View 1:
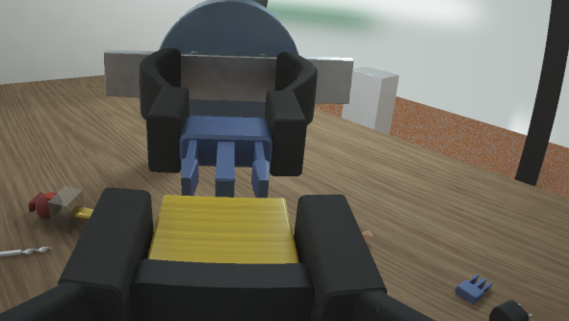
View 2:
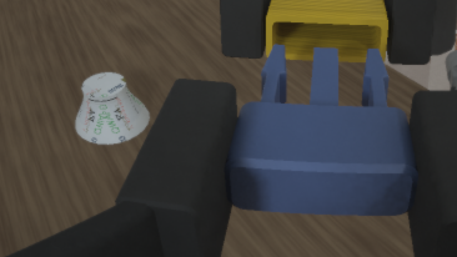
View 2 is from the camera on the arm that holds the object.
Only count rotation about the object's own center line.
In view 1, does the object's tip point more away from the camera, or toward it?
toward

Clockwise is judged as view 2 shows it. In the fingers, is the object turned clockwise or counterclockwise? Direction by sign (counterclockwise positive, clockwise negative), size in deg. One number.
0
